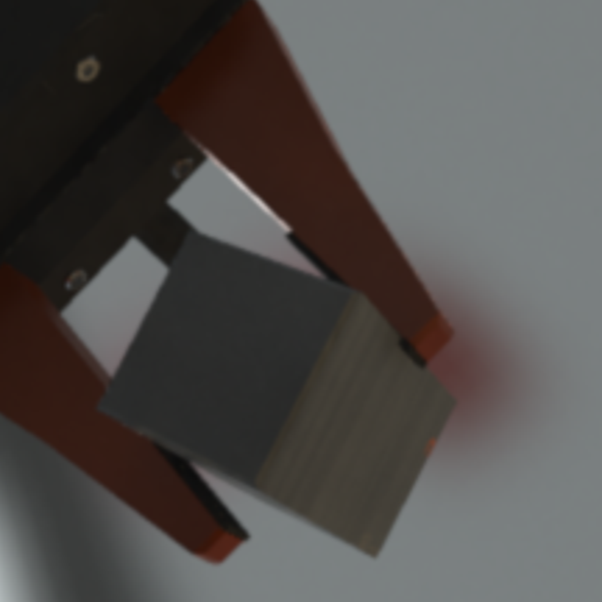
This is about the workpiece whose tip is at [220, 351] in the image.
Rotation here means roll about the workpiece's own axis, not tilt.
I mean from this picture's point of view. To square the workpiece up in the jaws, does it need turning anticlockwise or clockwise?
clockwise

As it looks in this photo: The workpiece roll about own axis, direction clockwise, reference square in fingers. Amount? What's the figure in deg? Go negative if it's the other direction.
-20

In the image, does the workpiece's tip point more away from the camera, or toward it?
toward

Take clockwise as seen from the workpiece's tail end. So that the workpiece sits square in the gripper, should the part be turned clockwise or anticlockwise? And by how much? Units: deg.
20 deg anticlockwise
